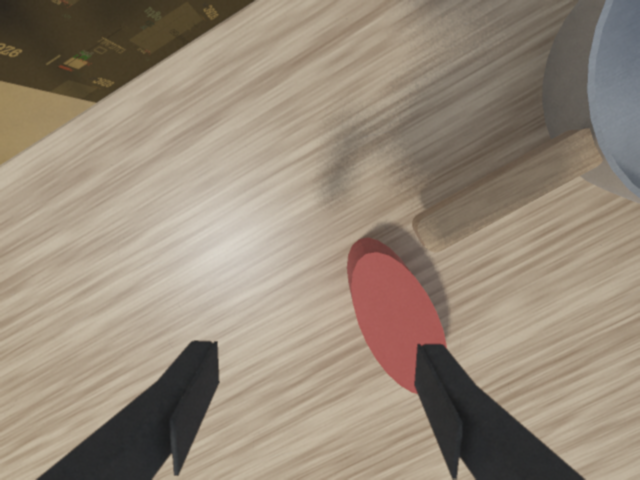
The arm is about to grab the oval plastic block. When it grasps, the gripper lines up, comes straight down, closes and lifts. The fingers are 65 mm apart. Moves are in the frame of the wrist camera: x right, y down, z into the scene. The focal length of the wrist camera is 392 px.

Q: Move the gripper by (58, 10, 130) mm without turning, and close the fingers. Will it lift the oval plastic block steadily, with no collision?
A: No.

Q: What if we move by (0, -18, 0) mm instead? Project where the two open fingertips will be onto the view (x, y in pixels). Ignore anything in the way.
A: (218, 308) and (415, 311)

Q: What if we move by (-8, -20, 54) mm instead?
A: (231, 284) and (370, 286)
